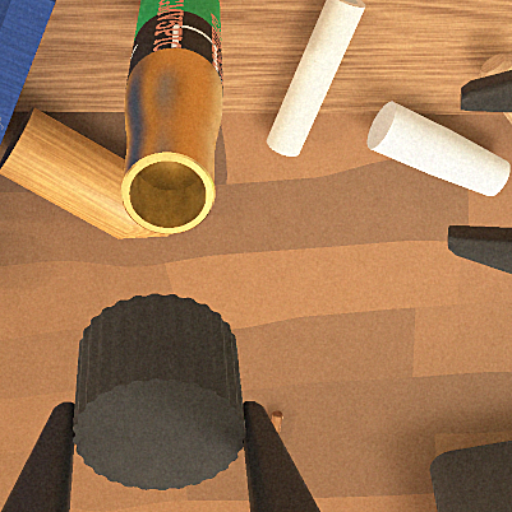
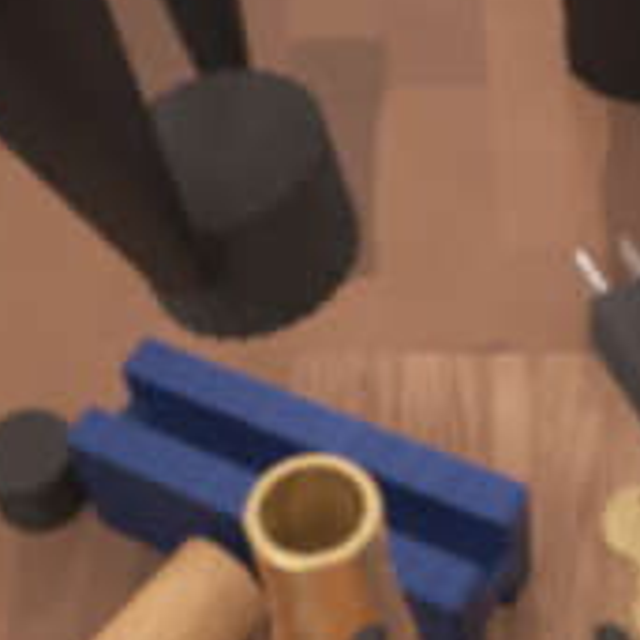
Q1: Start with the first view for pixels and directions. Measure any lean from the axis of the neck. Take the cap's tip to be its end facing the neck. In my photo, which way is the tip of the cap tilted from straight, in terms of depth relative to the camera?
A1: Toward the camera
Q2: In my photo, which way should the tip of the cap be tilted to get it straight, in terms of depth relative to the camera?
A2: Away from the camera
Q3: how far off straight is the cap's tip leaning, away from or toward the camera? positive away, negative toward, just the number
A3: -7°
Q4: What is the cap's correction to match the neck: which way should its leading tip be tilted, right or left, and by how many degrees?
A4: Right, 3 degrees
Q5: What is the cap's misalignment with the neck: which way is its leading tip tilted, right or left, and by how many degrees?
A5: Left, 3 degrees
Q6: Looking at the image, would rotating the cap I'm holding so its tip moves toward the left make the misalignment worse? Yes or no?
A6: Yes
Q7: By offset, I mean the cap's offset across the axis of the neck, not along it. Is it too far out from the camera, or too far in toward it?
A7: Too far in toward the camera, 1 mm.
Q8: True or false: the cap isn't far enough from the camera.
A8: True
